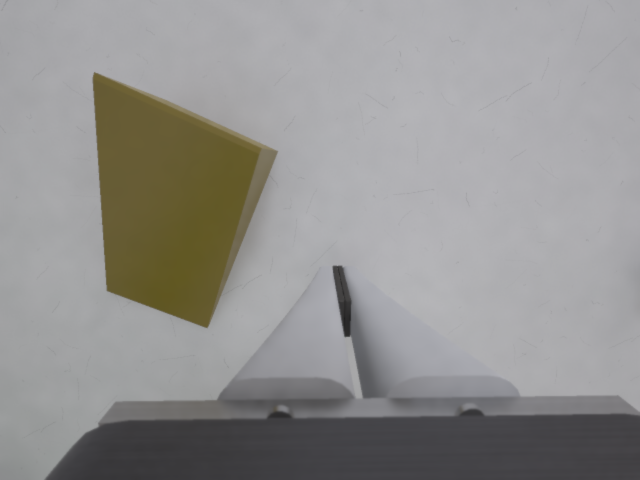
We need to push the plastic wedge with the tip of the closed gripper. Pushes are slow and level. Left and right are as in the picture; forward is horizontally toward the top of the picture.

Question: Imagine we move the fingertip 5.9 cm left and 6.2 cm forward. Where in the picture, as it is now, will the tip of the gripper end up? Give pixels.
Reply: (200, 145)

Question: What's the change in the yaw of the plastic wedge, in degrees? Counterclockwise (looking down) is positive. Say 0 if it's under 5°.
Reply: 40
